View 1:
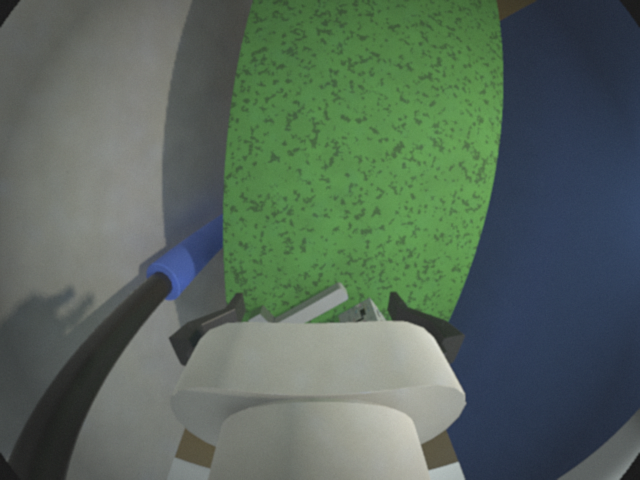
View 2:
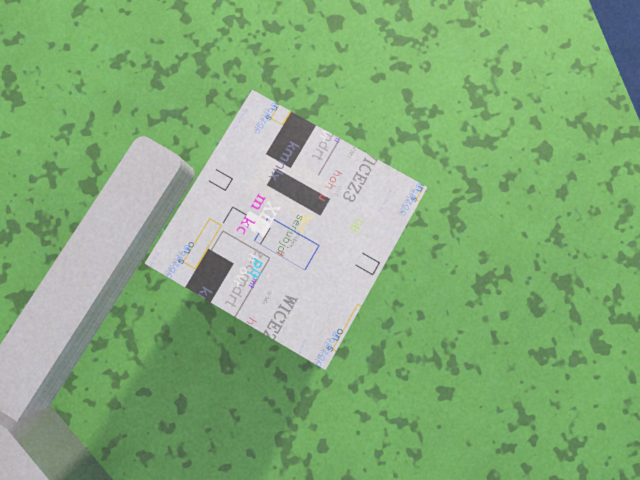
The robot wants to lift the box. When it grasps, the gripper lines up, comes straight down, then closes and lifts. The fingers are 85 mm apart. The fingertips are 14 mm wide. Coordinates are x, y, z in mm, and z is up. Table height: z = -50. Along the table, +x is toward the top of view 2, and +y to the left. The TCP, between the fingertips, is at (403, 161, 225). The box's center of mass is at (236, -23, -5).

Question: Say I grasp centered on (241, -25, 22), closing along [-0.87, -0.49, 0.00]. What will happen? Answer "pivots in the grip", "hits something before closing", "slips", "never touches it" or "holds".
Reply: hits something before closing
